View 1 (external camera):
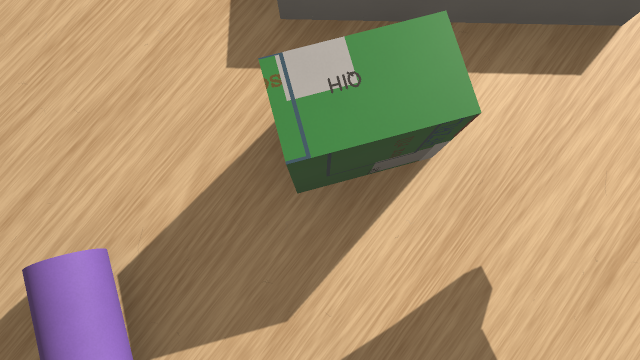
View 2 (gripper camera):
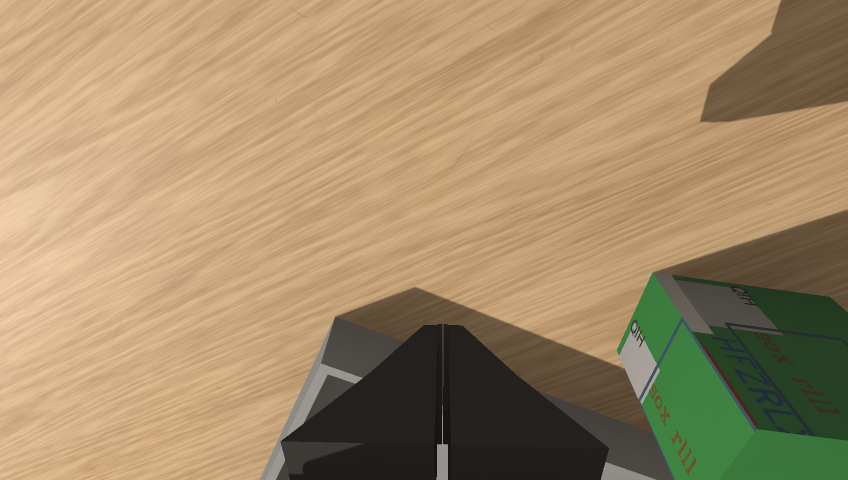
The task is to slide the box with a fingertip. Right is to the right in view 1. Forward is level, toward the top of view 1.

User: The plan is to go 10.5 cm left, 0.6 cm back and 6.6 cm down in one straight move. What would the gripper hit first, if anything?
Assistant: The box
